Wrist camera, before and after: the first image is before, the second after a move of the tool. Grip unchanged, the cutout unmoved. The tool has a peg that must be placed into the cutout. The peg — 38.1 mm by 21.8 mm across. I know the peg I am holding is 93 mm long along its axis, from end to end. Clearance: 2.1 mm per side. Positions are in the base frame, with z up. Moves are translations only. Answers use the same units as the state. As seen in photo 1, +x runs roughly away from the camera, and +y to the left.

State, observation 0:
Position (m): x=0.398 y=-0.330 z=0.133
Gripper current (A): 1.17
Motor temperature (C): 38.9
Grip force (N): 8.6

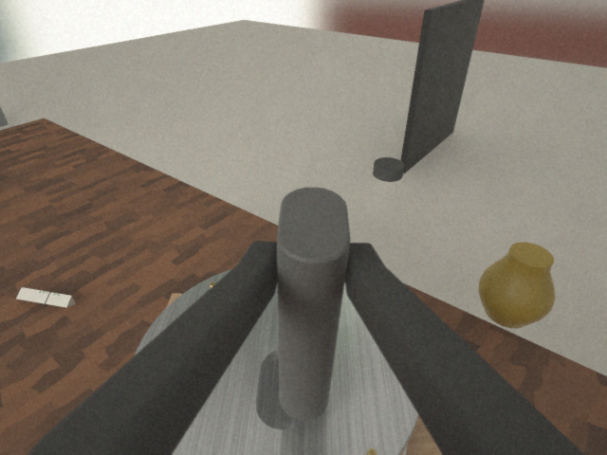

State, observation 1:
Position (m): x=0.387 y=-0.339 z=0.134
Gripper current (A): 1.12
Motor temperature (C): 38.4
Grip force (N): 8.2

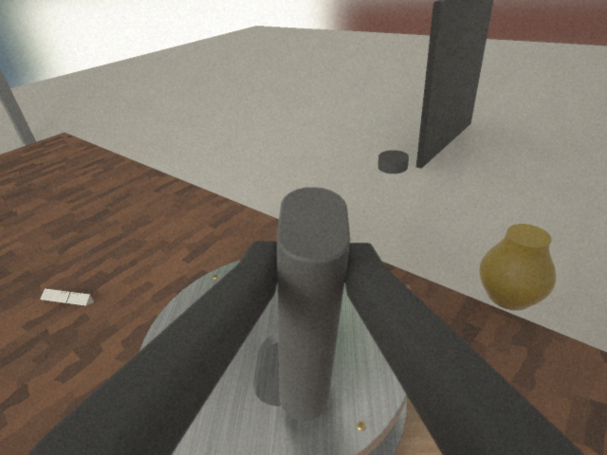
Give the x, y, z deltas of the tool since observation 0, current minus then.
x=-0.011 y=-0.009 z=0.001
